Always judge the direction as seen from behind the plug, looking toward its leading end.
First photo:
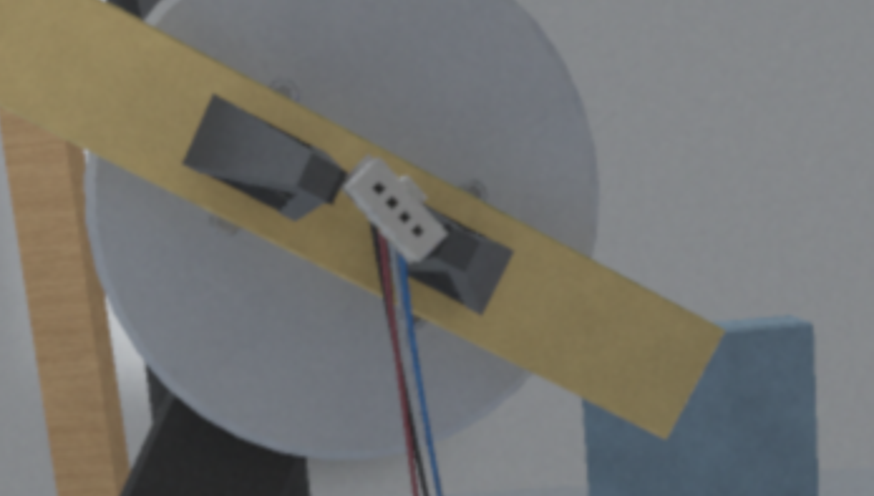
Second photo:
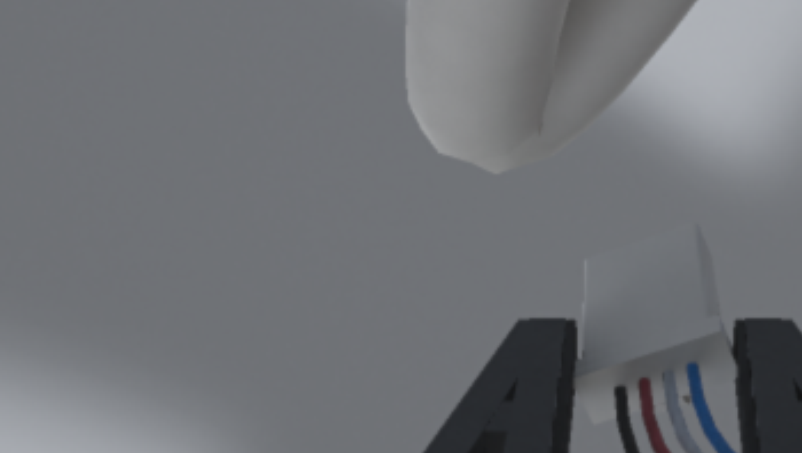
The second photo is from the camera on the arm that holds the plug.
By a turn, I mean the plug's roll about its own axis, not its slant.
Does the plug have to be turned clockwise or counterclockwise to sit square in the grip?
clockwise
